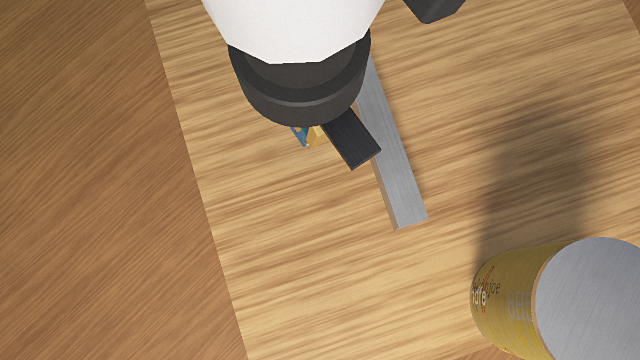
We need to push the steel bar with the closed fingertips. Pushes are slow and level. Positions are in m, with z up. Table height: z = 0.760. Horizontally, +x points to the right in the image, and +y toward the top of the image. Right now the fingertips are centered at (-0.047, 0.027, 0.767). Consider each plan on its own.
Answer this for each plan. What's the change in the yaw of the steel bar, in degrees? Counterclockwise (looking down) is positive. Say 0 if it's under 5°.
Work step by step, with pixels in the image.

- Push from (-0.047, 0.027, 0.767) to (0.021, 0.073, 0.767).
Center of mass: (382, 142)
Path: (306, 130) to (394, 74)
Looking along the push, its line passes 0.040 m left of the center of mass.
Pushing on the left turns it clockwise.
Answer: -34

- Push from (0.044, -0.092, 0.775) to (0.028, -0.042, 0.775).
Center of mass: (382, 142)
Path: (435, 292) to (410, 220)
The line of the push goes through the center of mass.
That leaves almost no lever to turn it.
Answer: 0

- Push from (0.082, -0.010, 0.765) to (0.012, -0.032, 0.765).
Center of mass: (382, 142)
Path: (478, 179) to (385, 208)
Looking along the push, its line passes 0.047 m left of the center of mass.
Pushing on the left turns it clockwise.
Answer: -25

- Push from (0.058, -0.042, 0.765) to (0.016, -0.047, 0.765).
Center of mass: (382, 142)
Path: (449, 221) to (392, 229)
Looking along the push, its line passes 0.064 m left of the center of mass.
Pushing on the left turns it clockwise.
Answer: -23

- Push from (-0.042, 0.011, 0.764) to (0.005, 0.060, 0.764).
Center of mass: (382, 142)
Path: (312, 152) to (374, 92)
Looking along the push, its line passes 0.033 m left of the center of mass.
Pushing on the left turns it clockwise.
Answer: -23
